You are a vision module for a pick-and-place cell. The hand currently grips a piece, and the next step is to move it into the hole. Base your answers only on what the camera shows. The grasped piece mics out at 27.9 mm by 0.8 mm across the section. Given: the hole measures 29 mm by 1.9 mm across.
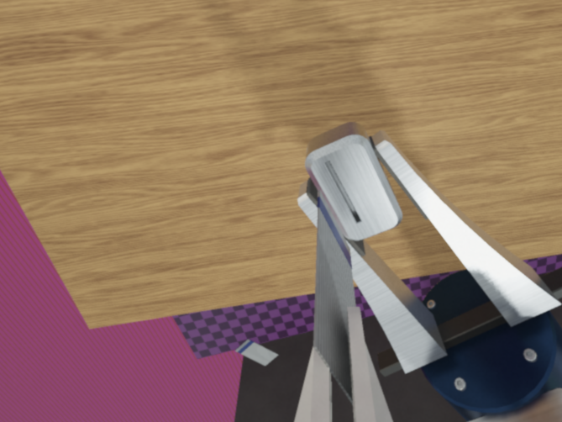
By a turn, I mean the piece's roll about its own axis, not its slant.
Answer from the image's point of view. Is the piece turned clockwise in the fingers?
no

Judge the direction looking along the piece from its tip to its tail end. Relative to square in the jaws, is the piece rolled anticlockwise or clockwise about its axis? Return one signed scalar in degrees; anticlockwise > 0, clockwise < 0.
-21
